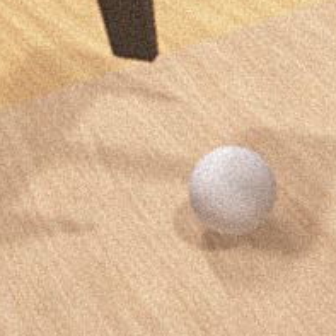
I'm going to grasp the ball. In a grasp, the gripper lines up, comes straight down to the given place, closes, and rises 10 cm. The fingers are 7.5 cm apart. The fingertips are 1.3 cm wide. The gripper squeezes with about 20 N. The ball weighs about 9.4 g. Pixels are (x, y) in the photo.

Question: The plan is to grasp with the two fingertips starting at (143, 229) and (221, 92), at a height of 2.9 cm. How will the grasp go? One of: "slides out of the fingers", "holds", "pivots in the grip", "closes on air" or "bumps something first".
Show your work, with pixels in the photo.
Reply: Way in: clear.
Between the pads: nothing. They close 0.1 cm short of it.
Answer: closes on air
